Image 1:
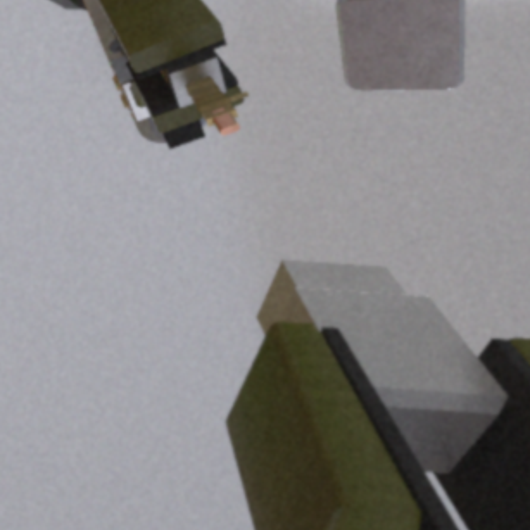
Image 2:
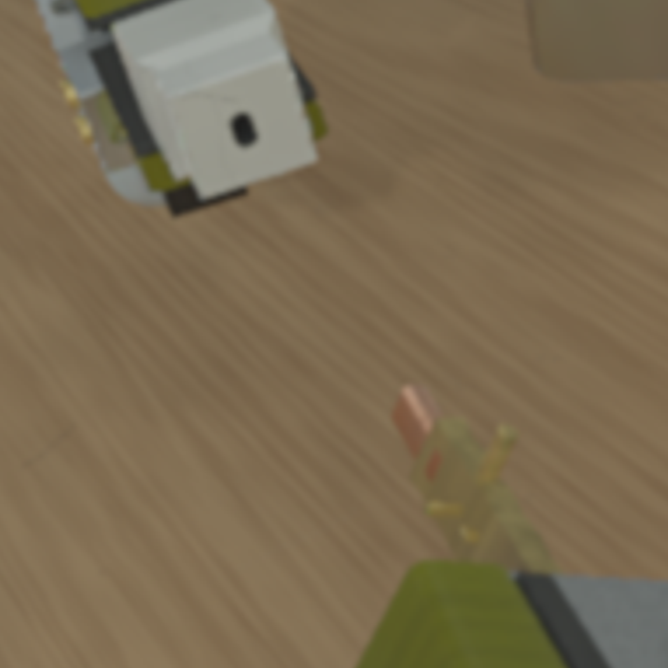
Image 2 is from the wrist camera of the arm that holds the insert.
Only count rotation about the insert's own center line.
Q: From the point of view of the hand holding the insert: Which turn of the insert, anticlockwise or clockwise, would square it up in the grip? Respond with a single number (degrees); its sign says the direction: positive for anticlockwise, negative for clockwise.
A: -2
